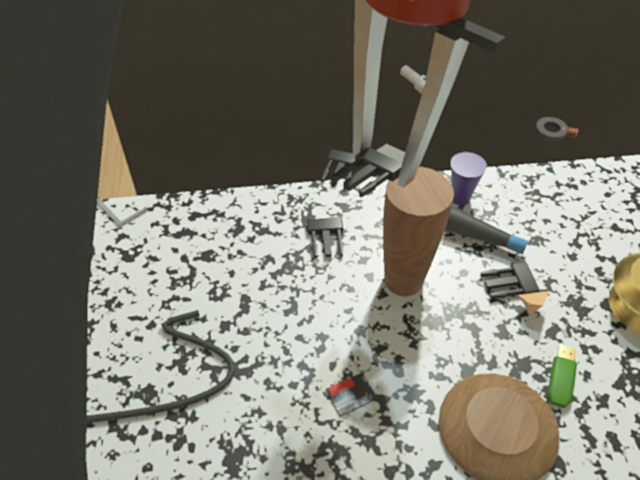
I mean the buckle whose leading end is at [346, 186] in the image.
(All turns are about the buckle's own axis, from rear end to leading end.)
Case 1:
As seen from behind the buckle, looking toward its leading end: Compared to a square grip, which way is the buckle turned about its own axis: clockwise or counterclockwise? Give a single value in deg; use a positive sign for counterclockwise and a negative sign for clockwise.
-6
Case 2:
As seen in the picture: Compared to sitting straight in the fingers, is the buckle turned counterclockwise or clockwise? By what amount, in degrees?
6° counterclockwise
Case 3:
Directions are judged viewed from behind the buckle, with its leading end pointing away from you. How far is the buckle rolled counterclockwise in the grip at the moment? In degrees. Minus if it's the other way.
-6
